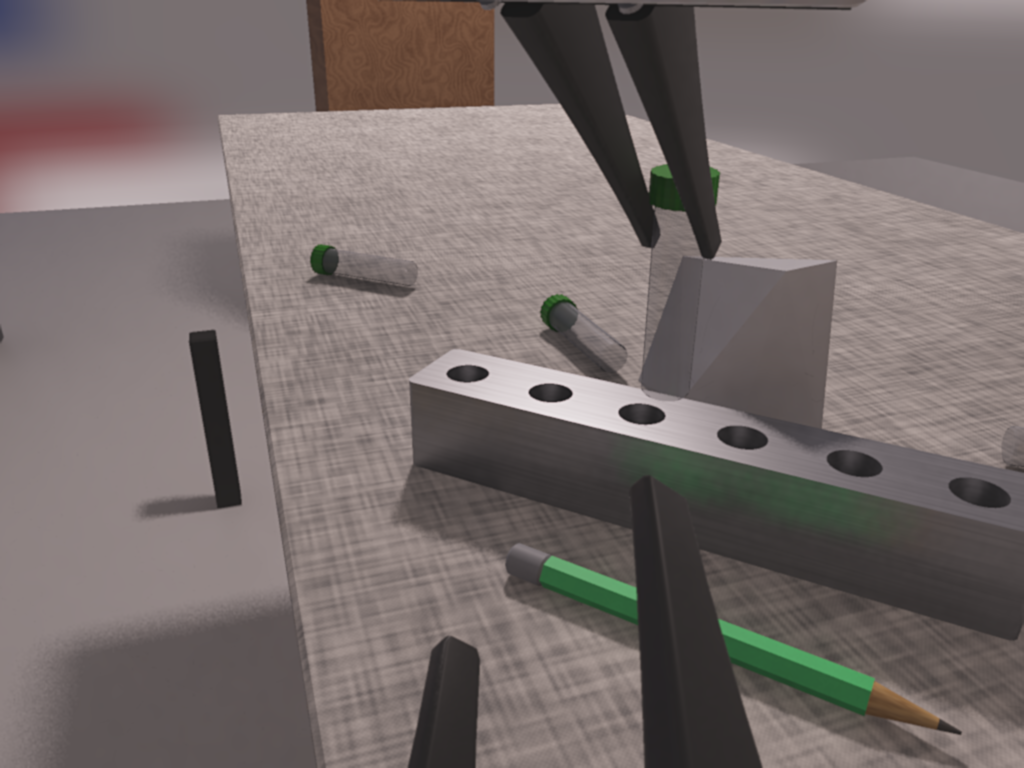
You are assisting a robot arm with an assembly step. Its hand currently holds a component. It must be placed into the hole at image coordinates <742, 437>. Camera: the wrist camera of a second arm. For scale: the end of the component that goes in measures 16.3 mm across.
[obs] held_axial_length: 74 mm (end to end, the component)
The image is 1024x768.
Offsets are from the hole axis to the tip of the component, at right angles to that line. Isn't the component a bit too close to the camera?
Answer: Yes

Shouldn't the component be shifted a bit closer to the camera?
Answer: No

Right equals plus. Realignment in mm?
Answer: 27.5 mm

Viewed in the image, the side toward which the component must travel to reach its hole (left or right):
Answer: Right

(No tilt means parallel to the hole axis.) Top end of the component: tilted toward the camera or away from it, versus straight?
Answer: Toward
